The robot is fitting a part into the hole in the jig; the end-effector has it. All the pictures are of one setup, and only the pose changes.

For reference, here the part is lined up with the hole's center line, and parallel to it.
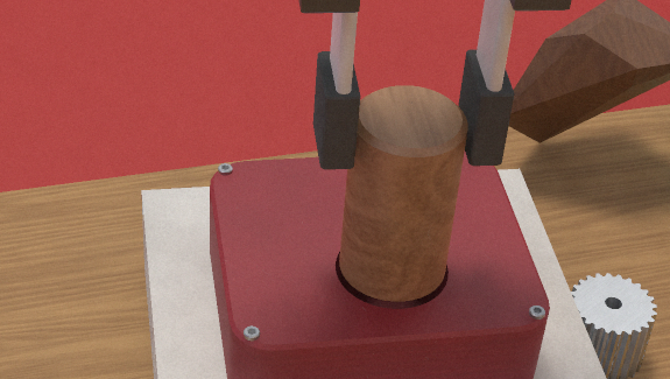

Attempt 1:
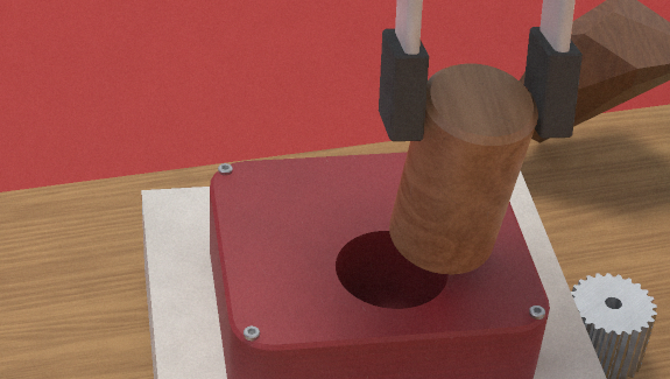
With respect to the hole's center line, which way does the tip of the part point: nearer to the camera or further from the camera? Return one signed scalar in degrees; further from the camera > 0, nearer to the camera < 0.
+6

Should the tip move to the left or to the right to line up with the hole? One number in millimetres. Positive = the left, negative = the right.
+12.8
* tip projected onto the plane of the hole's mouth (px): [437, 255]
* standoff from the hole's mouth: 7.5 mm

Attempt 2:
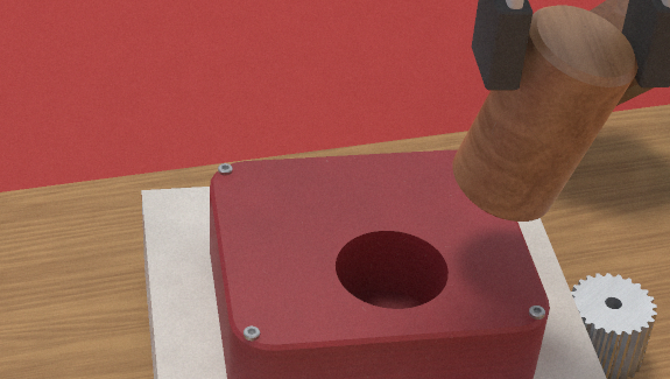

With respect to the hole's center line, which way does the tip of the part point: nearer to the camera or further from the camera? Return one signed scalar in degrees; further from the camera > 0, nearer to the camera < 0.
+3

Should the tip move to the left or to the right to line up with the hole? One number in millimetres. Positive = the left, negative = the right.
+27.2
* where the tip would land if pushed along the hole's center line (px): [488, 248]
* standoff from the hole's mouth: 24.6 mm

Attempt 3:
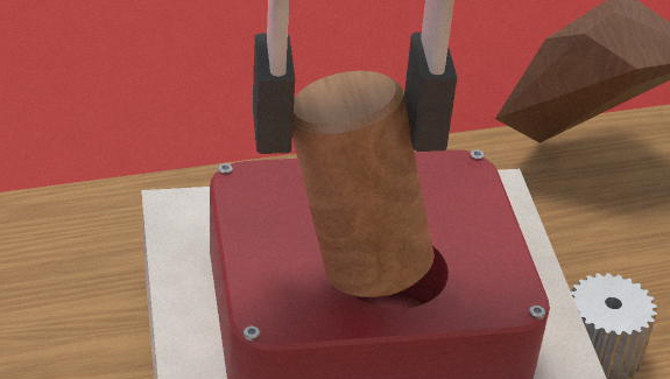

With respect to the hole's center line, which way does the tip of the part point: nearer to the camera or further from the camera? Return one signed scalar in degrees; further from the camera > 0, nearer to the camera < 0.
-6

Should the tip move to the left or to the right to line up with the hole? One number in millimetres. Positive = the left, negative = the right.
-3.2
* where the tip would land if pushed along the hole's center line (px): [377, 290]
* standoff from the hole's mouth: 9.0 mm

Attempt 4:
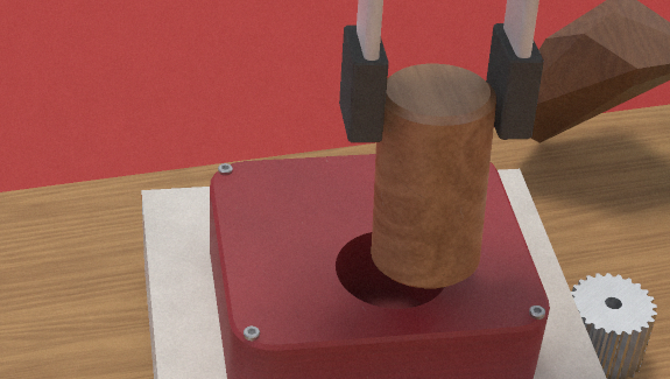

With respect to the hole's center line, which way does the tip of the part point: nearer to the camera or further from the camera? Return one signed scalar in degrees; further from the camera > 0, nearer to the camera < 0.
-6

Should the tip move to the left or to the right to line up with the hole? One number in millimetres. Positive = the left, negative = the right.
+9.1
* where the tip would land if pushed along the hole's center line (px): [422, 280]
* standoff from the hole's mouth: 8.7 mm

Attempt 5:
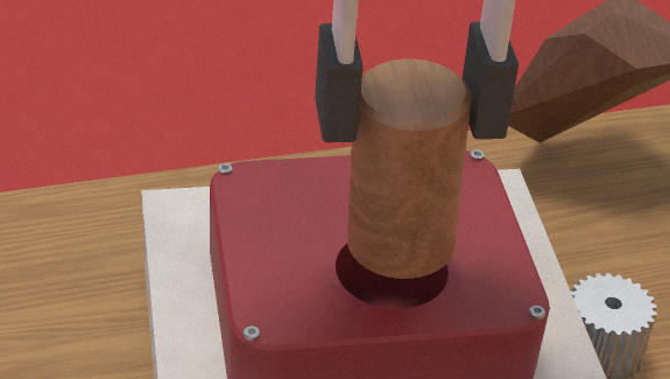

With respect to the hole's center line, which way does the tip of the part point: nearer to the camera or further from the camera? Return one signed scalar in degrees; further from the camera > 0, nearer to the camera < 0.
0

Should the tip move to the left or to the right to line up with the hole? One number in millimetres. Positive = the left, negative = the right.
+1.7
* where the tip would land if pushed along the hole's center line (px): [398, 266]
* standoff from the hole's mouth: 8.4 mm

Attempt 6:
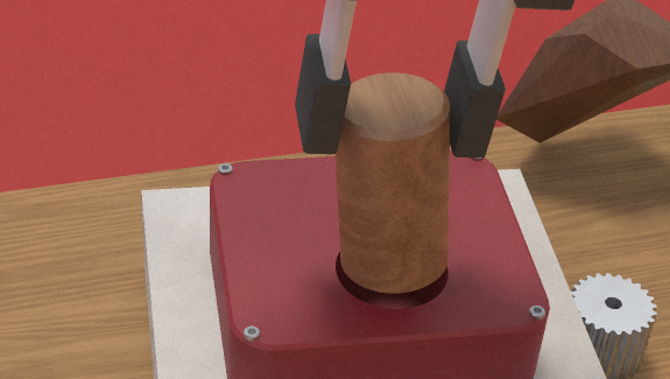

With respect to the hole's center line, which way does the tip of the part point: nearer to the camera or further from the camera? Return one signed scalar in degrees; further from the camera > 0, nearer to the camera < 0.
-2

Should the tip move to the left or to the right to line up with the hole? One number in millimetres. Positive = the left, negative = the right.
+0.5
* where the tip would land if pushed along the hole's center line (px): [392, 273]
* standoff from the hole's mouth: 4.8 mm
